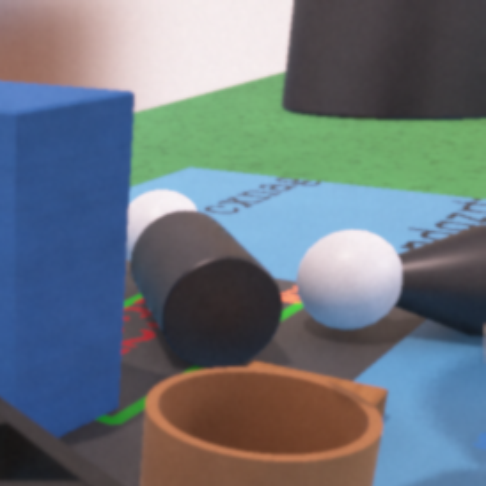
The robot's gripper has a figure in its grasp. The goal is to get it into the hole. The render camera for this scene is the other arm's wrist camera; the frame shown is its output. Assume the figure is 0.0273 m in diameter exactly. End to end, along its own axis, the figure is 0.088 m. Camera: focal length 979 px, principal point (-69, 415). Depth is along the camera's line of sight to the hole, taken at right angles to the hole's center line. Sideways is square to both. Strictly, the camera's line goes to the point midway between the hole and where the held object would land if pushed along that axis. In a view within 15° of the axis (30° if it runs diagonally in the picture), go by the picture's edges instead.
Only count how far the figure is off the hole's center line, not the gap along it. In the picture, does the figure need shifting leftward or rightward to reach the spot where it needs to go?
It needs shifting leftward.

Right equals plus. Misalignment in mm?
11 mm

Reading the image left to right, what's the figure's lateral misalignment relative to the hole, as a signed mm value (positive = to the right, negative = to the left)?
+11 mm

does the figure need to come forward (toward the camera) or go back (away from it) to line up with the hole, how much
forward, 7 mm

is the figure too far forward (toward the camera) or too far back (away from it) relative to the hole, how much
too far back, 7 mm

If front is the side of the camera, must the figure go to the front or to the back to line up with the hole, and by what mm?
To the front, 7 mm.

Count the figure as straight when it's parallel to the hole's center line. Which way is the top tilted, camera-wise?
Away from the camera.
